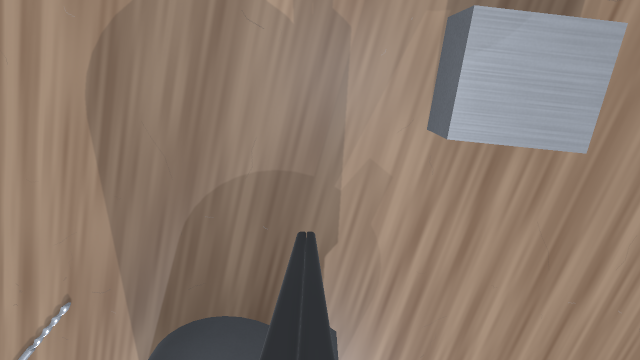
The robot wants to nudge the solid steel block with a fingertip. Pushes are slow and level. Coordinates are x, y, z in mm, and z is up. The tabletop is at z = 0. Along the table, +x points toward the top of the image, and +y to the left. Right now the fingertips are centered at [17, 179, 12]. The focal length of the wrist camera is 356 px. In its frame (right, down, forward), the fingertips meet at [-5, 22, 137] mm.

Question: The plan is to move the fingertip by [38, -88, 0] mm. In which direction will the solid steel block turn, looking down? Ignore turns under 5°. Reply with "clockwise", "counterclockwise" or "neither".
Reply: counterclockwise

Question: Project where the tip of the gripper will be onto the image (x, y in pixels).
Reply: [552, 138]

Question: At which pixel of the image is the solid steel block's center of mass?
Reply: [514, 83]
